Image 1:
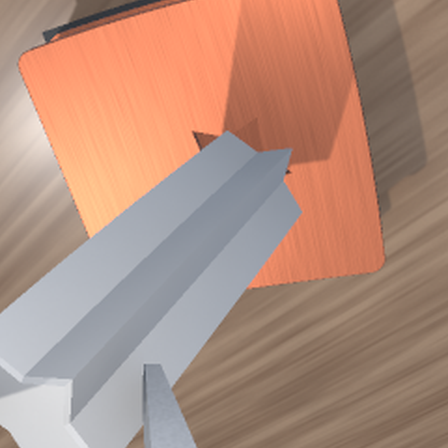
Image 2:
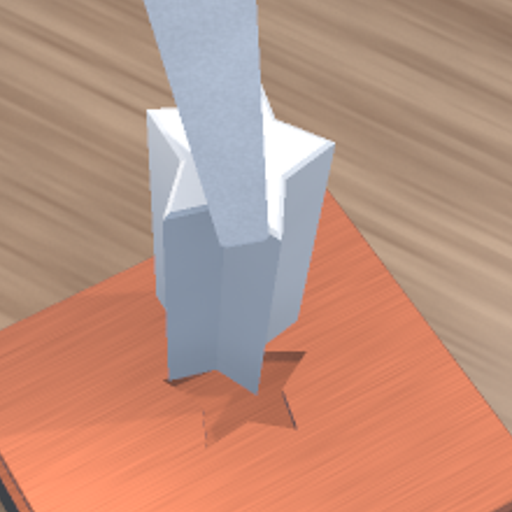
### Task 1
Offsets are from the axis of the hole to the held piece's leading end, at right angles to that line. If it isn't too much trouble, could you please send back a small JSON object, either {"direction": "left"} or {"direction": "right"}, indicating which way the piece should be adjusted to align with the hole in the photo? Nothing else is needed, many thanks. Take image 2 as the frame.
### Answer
{"direction": "right"}
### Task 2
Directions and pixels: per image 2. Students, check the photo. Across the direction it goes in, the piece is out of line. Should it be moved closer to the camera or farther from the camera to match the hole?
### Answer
Closer
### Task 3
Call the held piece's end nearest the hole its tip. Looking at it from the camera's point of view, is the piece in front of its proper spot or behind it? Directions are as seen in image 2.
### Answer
behind
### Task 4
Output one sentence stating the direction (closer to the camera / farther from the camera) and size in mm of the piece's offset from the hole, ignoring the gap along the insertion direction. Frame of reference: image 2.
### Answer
The piece is 6.2 mm farther from the camera.
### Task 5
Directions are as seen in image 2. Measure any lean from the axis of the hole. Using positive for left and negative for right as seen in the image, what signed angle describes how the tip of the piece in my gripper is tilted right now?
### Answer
3°
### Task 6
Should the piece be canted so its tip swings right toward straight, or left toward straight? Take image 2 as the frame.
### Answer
Right
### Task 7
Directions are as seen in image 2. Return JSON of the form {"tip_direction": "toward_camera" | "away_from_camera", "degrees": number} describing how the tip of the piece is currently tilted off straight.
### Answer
{"tip_direction": "away_from_camera", "degrees": 17}
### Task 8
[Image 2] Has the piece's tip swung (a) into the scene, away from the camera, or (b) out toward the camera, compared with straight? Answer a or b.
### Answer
a
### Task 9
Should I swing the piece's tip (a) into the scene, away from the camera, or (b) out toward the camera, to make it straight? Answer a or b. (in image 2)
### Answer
b
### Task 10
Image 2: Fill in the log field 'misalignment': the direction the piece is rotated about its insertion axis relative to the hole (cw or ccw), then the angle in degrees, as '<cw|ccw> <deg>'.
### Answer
cw 21
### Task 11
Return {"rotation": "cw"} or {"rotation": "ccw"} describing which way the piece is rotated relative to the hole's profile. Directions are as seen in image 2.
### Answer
{"rotation": "cw"}
